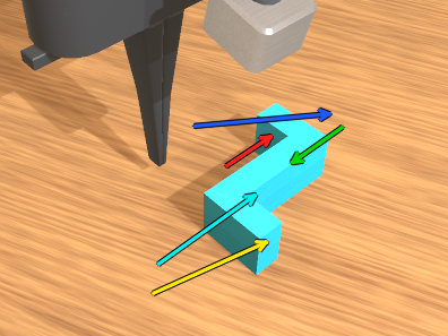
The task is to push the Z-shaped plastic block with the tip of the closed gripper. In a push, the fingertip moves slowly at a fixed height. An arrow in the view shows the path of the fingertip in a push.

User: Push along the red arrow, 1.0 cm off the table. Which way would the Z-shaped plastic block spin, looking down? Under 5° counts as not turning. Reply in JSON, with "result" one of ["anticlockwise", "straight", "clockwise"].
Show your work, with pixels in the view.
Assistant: The push goes from [226, 165] to [270, 136].
In the view, it goes mostly right.
The center of mass is at [266, 183]. Projected to the push's height, it's at [266, 189].
The push's line passes above the center of mass.
Pushing right, above the center of mass, turns it clockwise.
Answer: {"result": "clockwise"}
